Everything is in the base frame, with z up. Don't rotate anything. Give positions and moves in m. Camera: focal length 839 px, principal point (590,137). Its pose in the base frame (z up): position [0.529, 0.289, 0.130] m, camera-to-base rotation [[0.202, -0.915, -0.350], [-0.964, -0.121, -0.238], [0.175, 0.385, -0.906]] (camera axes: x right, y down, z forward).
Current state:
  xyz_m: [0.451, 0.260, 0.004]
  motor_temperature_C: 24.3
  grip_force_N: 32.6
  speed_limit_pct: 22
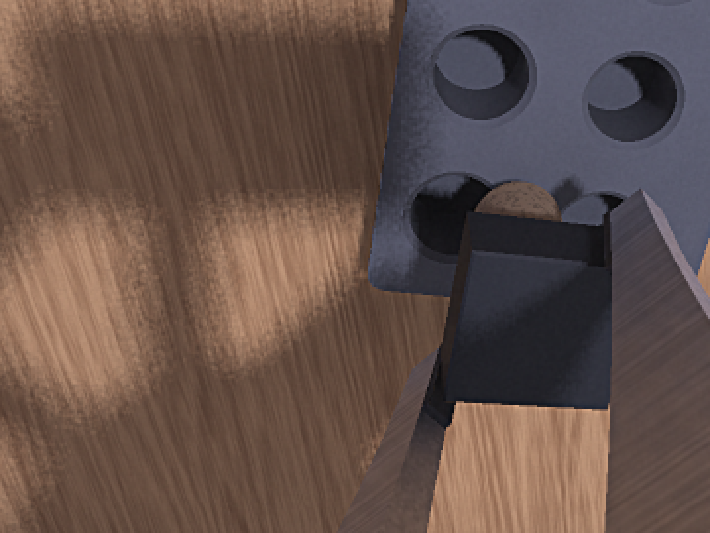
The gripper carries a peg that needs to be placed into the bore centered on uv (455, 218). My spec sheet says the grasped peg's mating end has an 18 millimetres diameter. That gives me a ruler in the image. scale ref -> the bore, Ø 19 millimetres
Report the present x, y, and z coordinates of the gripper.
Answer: [0.451, 0.260, 0.004]
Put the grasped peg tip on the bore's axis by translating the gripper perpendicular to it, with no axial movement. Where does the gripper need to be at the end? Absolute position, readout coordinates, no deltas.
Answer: [0.448, 0.272, 0.004]
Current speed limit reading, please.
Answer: 22%
